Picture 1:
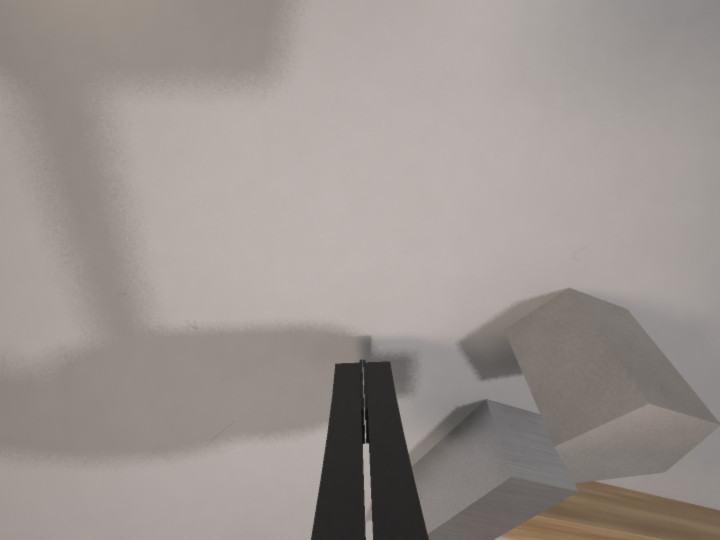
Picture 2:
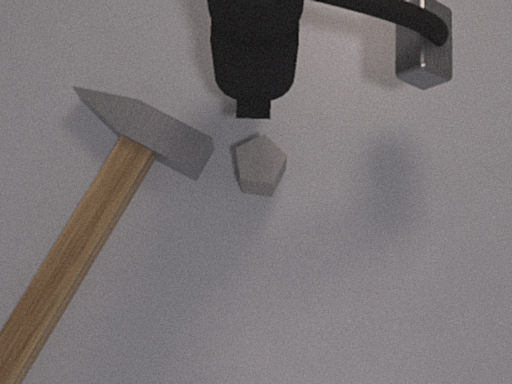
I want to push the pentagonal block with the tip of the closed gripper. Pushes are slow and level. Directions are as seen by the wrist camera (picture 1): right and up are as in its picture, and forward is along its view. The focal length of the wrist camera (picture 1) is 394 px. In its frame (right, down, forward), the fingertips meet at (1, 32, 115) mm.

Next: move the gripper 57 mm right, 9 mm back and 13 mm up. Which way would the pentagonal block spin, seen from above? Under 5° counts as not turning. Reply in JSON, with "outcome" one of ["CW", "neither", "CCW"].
{"outcome": "CW"}

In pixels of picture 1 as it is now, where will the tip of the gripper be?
(574, 337)

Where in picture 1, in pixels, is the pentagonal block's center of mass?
(592, 382)

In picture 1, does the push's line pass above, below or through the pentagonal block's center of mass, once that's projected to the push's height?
Above it

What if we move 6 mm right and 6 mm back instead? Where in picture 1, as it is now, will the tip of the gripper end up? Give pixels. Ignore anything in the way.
(385, 384)
